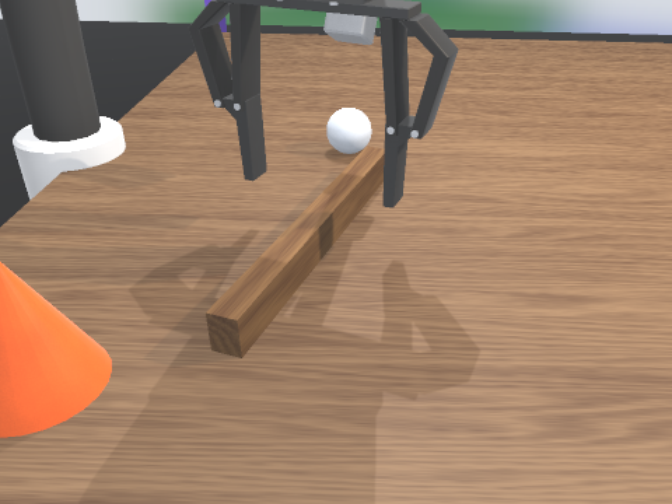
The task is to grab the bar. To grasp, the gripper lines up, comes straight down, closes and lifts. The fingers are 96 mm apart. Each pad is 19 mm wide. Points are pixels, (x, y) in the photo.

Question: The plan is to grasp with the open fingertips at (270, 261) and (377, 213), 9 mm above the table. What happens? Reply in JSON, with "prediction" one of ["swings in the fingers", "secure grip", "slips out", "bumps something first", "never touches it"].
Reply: {"prediction": "bumps something first"}
